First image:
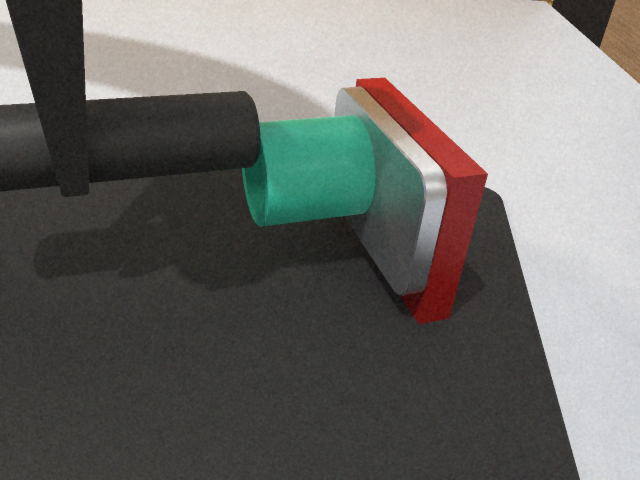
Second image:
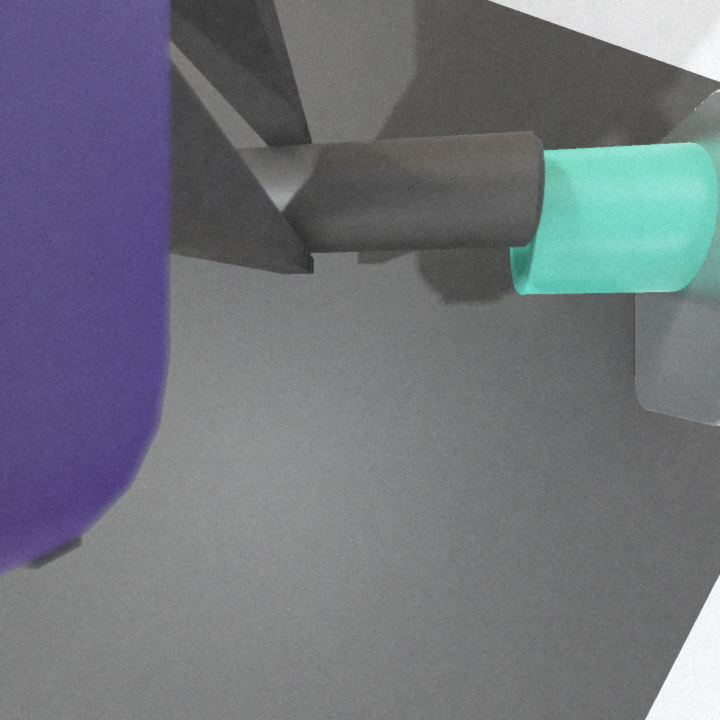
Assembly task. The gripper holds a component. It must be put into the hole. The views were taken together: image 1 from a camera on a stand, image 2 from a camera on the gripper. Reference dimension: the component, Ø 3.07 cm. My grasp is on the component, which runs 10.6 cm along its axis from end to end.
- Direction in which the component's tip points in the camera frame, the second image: [0.99, 0.00, -0.13]
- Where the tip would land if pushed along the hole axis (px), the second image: (534, 190)
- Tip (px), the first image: (251, 129)
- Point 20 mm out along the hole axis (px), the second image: (457, 227)
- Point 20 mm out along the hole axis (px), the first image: (206, 180)
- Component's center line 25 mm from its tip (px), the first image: (190, 133)
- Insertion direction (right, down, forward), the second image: [0.99, 0.00, -0.13]
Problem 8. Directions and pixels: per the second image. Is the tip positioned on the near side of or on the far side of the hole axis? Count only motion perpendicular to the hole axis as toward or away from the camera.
Near side
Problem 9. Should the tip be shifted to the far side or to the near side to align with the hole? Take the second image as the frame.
Far side
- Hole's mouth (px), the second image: (521, 225)
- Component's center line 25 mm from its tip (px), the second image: (443, 194)
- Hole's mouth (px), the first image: (253, 175)
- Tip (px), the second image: (533, 190)
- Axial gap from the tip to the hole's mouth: 0.2 mm
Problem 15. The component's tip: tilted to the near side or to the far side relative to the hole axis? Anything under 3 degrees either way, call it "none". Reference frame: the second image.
none
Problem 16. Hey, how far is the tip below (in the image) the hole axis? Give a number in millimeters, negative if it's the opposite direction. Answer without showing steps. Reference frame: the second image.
-9.8
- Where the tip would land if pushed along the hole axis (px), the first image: (252, 129)
